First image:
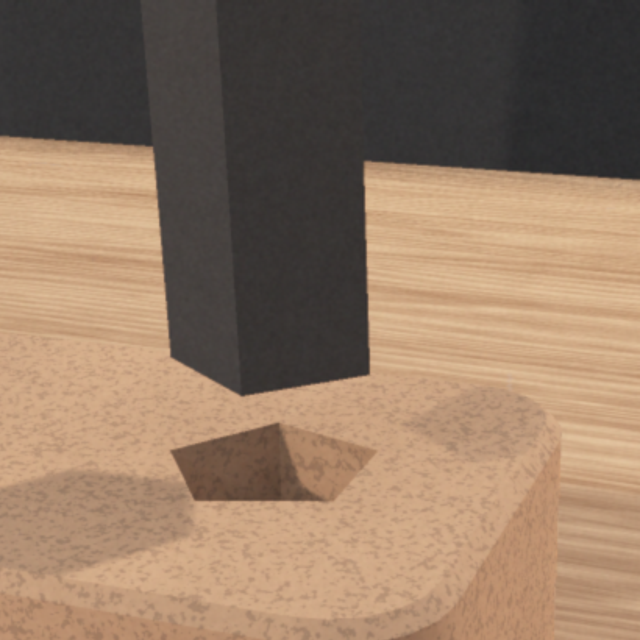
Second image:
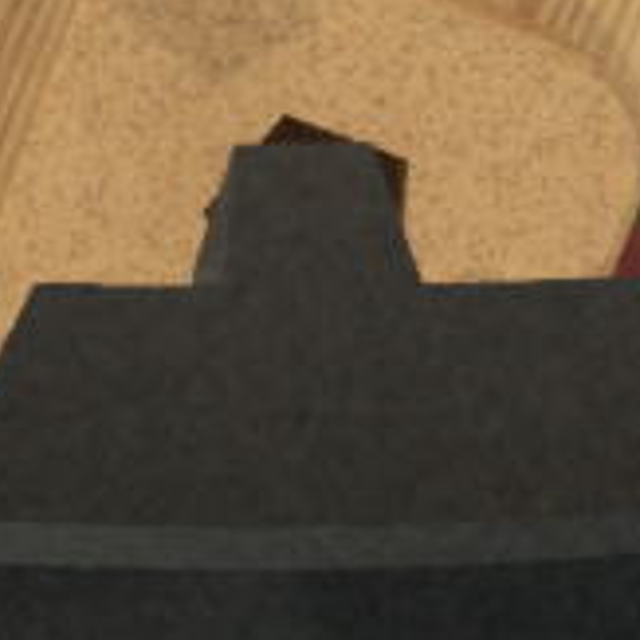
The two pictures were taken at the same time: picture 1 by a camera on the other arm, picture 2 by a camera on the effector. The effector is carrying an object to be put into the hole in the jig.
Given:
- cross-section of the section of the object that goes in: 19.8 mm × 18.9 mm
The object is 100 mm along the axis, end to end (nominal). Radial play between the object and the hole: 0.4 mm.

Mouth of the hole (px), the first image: (271, 463)
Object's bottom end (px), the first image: (279, 353)
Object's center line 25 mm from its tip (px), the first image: (265, 93)
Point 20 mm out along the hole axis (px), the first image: (264, 265)
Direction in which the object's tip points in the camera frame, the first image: [0.05, 0.91, 0.41]
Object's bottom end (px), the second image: (303, 232)
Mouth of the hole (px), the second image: (314, 219)
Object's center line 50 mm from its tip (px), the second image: (325, 423)
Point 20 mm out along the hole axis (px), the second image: (308, 267)
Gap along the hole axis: 11.1 mm
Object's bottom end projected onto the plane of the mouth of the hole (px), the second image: (306, 208)
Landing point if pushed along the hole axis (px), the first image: (282, 460)
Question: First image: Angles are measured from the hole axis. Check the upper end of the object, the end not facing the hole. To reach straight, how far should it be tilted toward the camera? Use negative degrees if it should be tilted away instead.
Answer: -3°
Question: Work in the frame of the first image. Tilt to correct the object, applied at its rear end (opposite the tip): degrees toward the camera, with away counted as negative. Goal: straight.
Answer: -3°
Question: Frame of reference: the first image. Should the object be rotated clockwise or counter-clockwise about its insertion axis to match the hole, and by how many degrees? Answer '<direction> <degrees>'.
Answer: clockwise 21
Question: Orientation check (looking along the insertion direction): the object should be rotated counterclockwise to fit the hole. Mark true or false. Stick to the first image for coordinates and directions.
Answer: False
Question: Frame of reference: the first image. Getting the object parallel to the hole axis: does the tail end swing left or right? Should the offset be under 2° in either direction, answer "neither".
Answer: neither
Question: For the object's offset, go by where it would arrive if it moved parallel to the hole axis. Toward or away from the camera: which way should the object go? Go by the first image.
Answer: Toward the camera
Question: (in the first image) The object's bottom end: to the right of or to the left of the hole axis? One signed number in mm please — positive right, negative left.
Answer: +1.1
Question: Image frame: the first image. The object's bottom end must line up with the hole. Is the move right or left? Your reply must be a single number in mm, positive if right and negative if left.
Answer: -1.1
